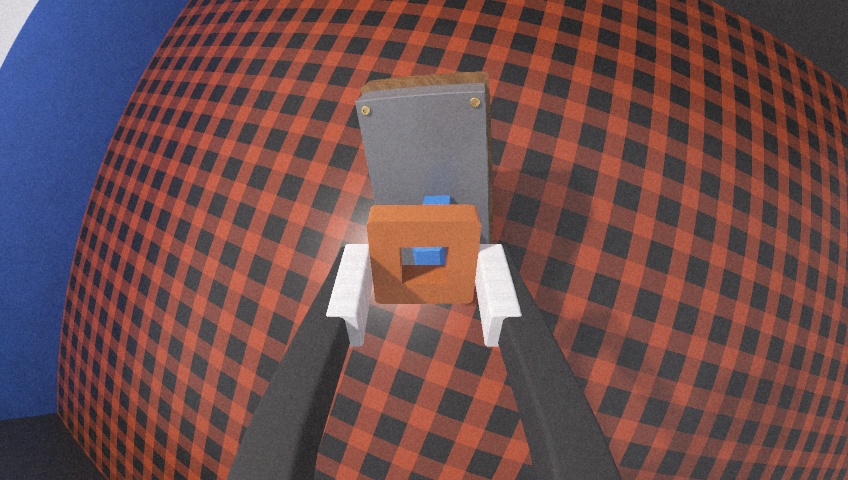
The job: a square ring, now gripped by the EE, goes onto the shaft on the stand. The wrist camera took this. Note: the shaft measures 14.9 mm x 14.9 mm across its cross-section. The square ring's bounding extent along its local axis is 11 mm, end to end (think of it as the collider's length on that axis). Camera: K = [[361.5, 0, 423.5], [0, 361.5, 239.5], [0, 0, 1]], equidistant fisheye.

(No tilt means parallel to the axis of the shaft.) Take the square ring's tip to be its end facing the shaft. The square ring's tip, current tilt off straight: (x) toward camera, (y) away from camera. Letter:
y
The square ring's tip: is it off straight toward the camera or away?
Away, by 3°.
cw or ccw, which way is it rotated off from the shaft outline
cw
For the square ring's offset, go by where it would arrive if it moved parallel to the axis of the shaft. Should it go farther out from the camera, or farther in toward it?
Farther out from the camera, 25.0 mm.
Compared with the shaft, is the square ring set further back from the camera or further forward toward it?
Further forward
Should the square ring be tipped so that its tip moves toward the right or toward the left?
Its tip should move toward the right.
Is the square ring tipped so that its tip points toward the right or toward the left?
Its tip points toward the left.
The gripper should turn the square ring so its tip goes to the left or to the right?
So the tip goes to the right.
